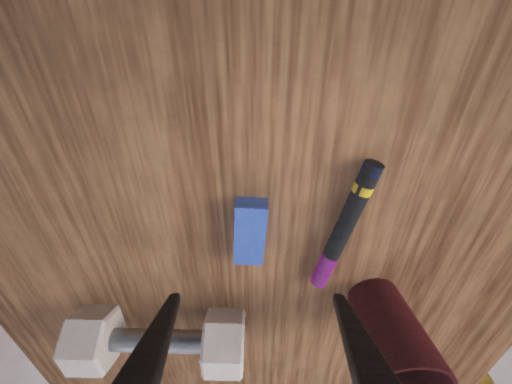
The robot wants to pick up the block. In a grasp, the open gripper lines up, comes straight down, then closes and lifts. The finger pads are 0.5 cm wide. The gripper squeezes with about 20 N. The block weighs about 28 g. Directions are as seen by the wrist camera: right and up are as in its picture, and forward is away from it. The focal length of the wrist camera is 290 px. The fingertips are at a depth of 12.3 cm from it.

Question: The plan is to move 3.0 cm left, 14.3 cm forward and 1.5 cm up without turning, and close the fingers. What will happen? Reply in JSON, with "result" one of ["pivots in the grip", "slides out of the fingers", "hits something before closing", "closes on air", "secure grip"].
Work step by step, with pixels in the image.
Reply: Open fingertips: (188, 223) and (259, 223)
Their height above the table: 0.1 cm
Way in: a finger hits the block at (259, 236).
Answer: {"result": "hits something before closing"}

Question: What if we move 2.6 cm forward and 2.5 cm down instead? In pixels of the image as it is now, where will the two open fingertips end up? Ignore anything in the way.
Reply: (193, 326) and (319, 326)

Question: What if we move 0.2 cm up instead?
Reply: (180, 290) and (333, 291)
